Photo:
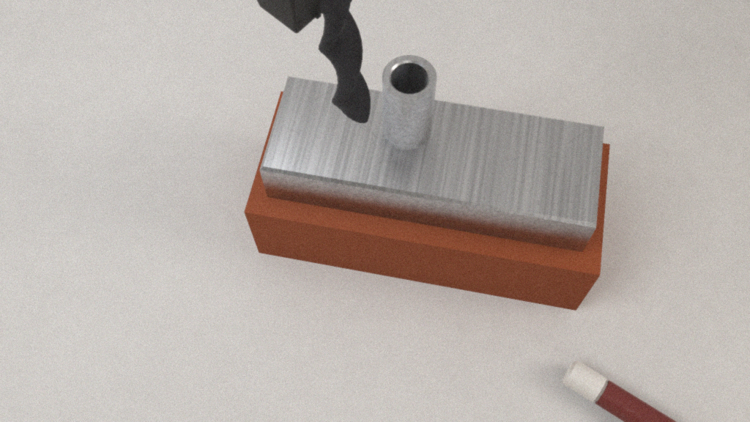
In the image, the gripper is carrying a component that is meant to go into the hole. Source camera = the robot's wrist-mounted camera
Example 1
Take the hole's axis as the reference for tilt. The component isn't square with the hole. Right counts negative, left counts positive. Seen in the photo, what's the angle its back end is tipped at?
3°

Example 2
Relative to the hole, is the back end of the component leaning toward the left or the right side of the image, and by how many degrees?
Toward the left side, 3 degrees

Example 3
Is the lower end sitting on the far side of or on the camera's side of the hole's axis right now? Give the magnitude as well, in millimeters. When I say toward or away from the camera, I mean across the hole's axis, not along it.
11.7 mm to the camera's side

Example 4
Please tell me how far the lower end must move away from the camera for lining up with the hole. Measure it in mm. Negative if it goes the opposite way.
+11.7

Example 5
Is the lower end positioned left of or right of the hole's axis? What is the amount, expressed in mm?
15.6 mm left

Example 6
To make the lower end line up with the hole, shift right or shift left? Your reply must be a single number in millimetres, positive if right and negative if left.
+15.6

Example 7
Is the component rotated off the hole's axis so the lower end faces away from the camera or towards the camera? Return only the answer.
away

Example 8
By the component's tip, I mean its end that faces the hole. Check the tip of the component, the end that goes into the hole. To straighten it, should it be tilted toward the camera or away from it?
Toward the camera

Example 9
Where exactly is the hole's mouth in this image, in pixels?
(409,77)

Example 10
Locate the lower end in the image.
(353,111)

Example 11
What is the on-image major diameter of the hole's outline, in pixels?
38

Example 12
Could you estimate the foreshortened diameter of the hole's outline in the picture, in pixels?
31

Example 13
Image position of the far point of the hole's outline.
(409,61)

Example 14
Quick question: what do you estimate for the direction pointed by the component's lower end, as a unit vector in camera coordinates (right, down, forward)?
[0.07, 0.34, 0.94]

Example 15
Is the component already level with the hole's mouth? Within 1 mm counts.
yes

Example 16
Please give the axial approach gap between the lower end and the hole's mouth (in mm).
0.5

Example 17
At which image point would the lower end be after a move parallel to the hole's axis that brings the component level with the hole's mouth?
(353,112)

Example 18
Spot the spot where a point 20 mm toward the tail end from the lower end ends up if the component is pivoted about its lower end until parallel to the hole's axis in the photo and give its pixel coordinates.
(350,66)

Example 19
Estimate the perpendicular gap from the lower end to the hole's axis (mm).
19.5
